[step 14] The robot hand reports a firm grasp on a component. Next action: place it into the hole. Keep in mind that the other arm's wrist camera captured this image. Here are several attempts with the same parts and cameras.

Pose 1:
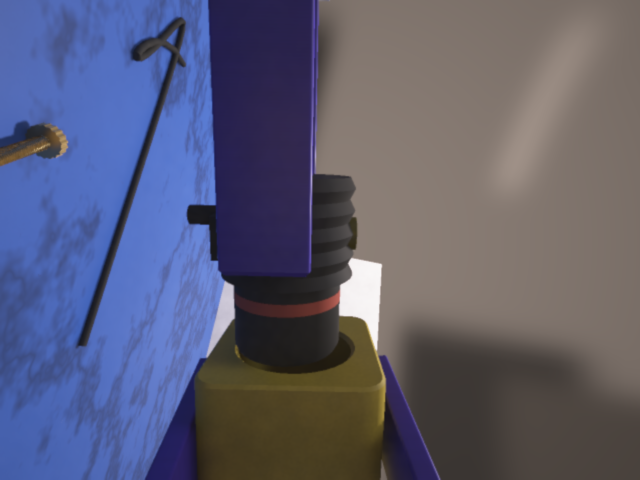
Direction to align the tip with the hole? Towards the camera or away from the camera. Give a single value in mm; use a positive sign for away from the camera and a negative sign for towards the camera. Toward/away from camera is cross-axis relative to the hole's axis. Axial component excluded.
0
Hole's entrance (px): (295, 344)
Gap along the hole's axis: 1 mm

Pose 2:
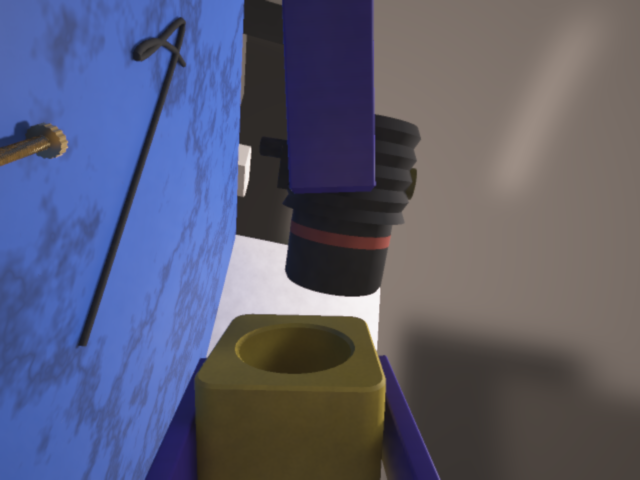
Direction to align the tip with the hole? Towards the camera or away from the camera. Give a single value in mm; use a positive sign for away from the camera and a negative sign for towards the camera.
-7
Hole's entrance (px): (295, 344)
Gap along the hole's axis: 15 mm

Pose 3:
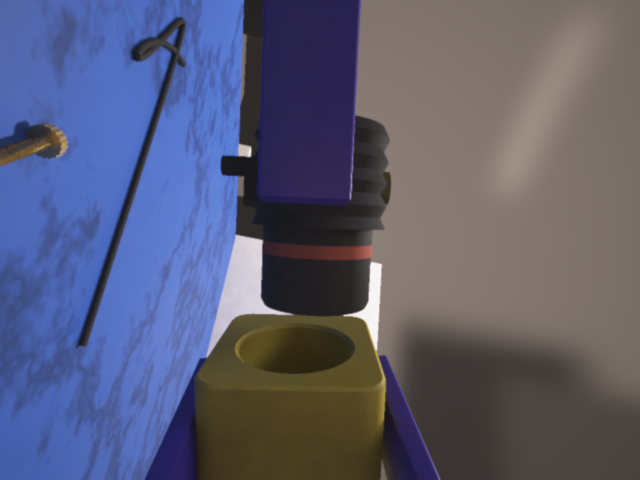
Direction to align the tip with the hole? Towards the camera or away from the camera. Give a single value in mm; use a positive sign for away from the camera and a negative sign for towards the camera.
3
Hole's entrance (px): (295, 344)
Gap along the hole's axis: 12 mm

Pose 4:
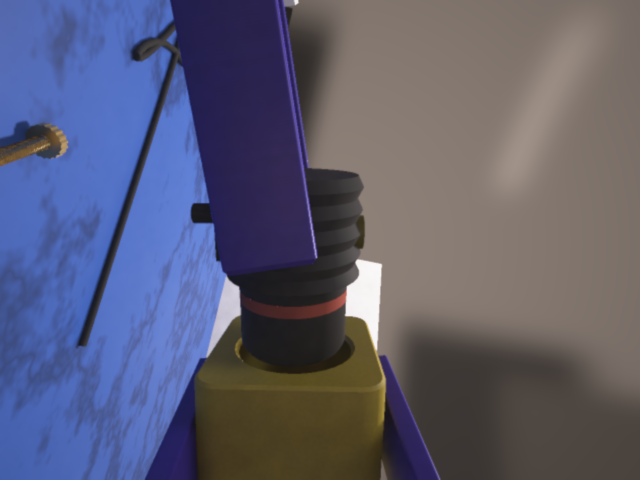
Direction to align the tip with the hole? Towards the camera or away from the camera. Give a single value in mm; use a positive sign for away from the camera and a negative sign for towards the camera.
0
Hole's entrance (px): (295, 344)
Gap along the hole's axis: 2 mm

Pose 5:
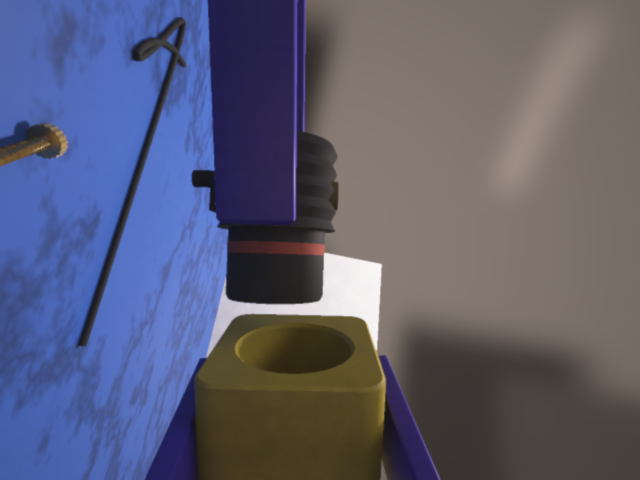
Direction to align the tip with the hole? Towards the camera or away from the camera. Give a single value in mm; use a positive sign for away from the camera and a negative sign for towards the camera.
-8
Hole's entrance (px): (295, 344)
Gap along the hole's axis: 10 mm

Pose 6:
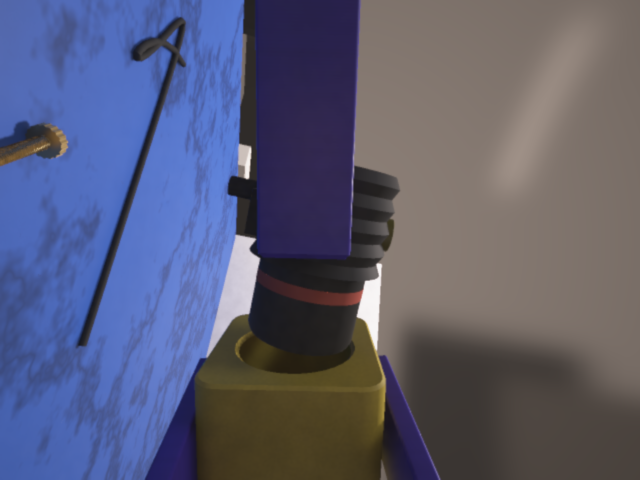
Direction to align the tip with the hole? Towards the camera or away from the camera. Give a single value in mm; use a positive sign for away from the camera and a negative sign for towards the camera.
2
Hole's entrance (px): (295, 344)
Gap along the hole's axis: 4 mm

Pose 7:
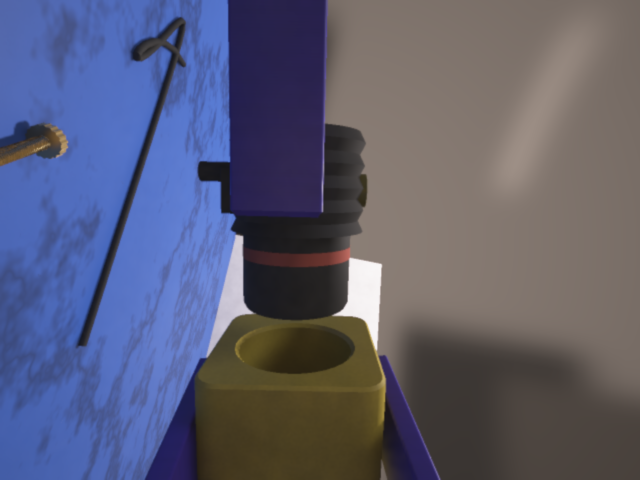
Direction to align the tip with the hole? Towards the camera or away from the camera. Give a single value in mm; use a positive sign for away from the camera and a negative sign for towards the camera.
0
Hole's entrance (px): (295, 344)
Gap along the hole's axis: 11 mm

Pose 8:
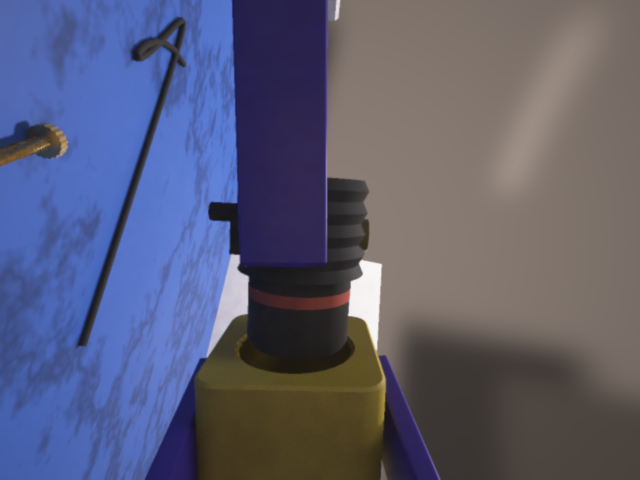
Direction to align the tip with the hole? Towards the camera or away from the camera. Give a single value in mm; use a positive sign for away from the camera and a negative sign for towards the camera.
-3
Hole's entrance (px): (295, 344)
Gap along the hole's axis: 1 mm
